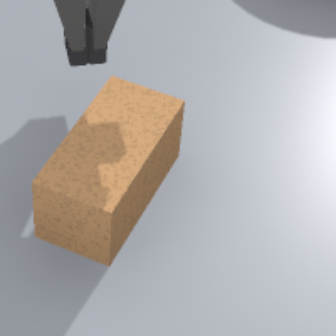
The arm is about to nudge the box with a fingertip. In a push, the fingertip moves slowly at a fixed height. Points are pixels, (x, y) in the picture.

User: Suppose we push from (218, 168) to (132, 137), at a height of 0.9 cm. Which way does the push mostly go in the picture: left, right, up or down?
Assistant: left

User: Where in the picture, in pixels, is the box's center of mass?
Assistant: (110, 168)

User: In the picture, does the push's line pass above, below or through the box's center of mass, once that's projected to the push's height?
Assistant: Above it

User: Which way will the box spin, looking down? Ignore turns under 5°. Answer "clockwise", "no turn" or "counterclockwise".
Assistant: counterclockwise
